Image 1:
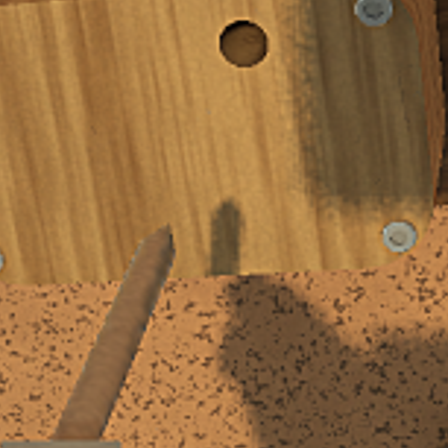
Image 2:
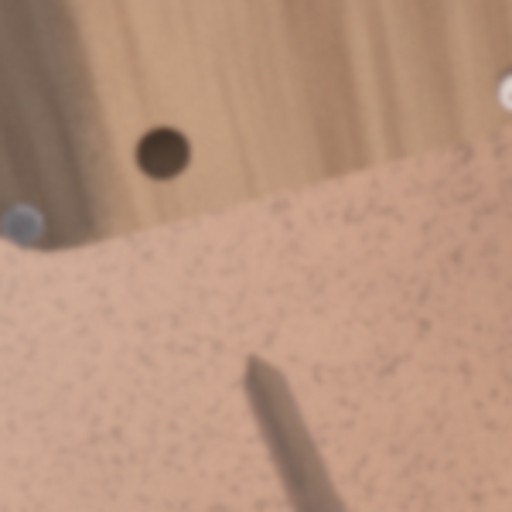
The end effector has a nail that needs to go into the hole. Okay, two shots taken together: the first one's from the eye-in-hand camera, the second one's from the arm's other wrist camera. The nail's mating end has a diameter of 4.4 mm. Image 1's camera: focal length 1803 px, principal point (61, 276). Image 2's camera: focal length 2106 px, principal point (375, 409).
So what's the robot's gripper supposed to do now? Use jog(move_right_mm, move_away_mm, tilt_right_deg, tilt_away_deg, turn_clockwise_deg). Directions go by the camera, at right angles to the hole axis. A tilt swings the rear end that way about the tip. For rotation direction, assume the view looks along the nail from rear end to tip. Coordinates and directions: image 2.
jog(-0.1, 0.8, 0, 0, 0)
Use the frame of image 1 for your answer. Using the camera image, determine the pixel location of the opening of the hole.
(243, 44)
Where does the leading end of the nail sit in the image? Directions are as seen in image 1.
(167, 226)
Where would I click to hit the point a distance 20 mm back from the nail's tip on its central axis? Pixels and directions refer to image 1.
(132, 308)
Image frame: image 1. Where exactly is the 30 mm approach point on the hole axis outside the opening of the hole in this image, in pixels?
(208, 125)
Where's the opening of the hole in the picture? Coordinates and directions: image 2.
(163, 153)
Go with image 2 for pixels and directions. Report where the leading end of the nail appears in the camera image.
(251, 355)
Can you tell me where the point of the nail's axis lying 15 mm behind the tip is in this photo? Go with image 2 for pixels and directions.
(281, 425)
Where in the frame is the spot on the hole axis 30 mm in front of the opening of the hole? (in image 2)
(204, 249)
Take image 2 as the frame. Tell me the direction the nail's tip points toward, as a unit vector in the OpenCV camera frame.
[-0.24, -0.46, 0.86]
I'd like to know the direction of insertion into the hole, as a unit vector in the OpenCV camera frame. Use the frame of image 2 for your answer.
[-0.24, -0.46, 0.85]
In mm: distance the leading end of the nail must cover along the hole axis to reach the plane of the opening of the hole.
58.5 mm
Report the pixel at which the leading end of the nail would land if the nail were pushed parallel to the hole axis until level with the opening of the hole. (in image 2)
(161, 147)
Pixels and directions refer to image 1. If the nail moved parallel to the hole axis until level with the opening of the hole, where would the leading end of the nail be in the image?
(244, 49)
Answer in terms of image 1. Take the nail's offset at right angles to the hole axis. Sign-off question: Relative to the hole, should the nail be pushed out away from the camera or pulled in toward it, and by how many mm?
In toward the camera, 0.7 mm
